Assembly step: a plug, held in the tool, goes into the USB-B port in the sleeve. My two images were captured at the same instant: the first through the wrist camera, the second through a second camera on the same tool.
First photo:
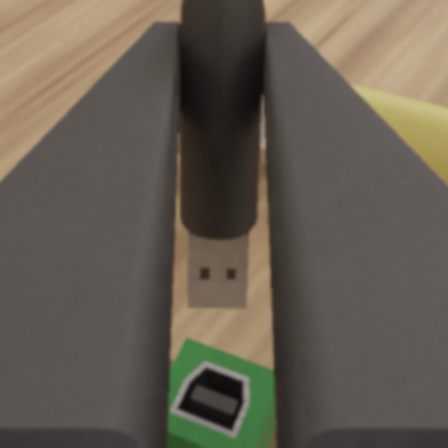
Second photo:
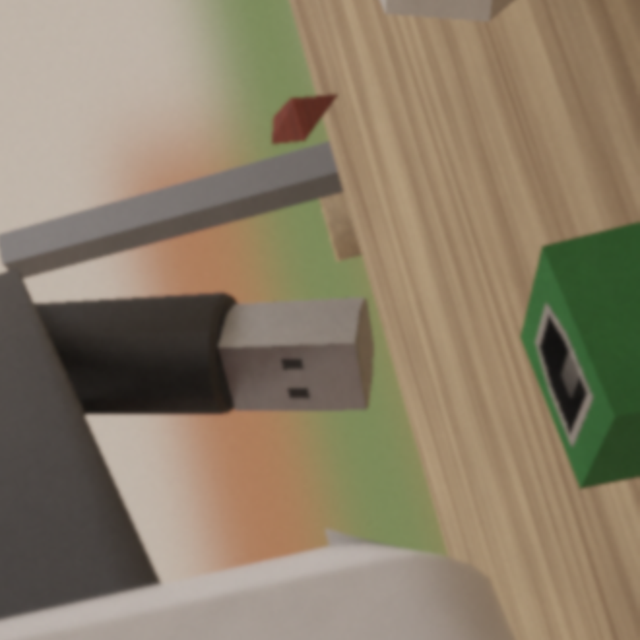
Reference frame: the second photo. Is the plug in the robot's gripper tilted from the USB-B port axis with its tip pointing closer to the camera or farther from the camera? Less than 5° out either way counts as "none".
Closer
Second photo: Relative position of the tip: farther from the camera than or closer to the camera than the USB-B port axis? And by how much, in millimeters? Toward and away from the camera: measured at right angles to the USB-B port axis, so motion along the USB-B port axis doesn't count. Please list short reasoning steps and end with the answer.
The second photo: tip at (367, 348), USB-B port at (561, 372)
The first photo: tip at (217, 293), USB-B port at (214, 396)
Let g be the gap along the axis, d the offset away from the second photo's camera, and s the offset downward in the second photo
s ≈ -5.5 mm
In the second photo it looks 14.1 mm out along the axis: 0.97 g + 0.25 d + 0.01 s = 14.1
In the first photo it looks -0.2 mm across the axis (right is positive): -0.71 d - 0.7 s = -0.2
Solving: g = 13.1 mm, d = 5.7 mm
Answer: Farther, 5.7 mm
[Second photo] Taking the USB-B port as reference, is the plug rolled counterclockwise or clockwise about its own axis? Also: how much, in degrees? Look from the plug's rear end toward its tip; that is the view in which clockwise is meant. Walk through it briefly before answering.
Across its tip, its midline runs from (361, 313) to (372, 381)
Matched to the USB-B port, that would run from (360, 328) to (373, 367)
So it's rolled about 22° counterclockwise
Answer: Counterclockwise, 22°
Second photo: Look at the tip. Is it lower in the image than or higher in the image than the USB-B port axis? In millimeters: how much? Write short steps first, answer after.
Tip at (367, 348), USB-B port at (561, 372)
Gap along the axis ≈ 13.1 mm
Pushed straight in, it lands at (525, 311)
Its miss has a component of 67.8 px up in the image
Scale that way ≈ 12.27 px/mm
Offset = 67.8 / 12.27 = 5.5 mm
Answer: Higher, 5.5 mm
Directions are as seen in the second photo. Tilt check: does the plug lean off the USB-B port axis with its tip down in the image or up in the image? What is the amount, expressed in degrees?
Down, 12°
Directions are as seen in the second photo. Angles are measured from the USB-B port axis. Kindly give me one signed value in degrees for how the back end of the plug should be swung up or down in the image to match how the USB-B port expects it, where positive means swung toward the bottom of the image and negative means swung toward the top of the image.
+12°
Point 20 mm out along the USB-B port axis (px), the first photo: (218, 313)
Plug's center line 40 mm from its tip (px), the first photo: (222, 18)
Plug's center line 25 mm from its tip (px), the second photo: (100, 357)
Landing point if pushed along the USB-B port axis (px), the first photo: (215, 346)
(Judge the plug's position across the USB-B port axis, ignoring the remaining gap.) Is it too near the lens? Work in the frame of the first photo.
No
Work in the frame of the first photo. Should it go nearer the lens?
Yes
